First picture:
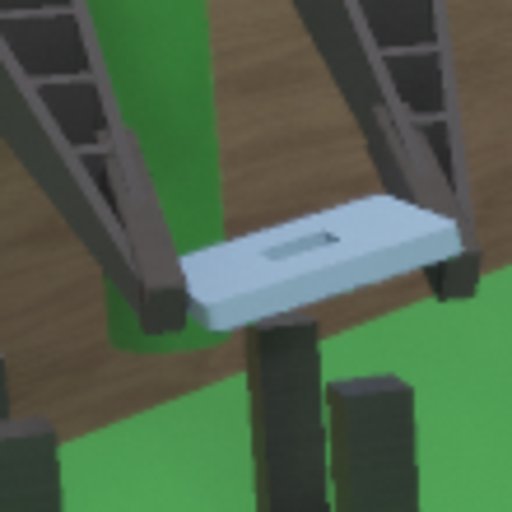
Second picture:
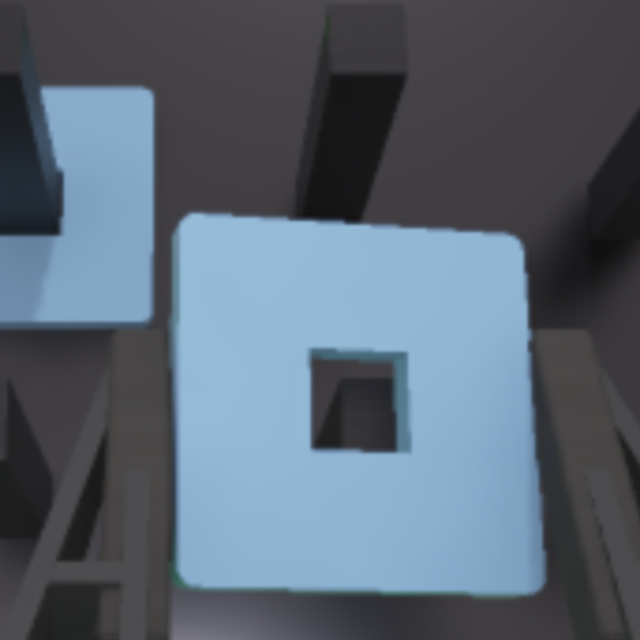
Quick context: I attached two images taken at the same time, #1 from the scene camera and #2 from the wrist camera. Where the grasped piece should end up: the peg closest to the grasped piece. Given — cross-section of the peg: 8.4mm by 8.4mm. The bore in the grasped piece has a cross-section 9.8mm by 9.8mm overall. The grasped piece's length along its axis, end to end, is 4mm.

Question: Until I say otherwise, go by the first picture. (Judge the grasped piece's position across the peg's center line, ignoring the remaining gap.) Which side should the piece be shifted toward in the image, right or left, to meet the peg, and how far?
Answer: Left, 4.0 mm
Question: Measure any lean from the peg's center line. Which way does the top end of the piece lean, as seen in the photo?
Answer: Left
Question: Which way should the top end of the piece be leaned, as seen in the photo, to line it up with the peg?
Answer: Right
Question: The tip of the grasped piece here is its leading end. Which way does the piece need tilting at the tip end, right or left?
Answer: Left
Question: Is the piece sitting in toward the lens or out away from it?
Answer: out
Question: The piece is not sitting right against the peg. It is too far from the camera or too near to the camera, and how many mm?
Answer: Too far from the camera, by 1.4 mm.
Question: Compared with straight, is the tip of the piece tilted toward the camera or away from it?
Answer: The tip is tilted 1.7° away from the camera.
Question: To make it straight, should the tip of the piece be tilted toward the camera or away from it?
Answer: The tip should be tilted 1.7° toward the camera.
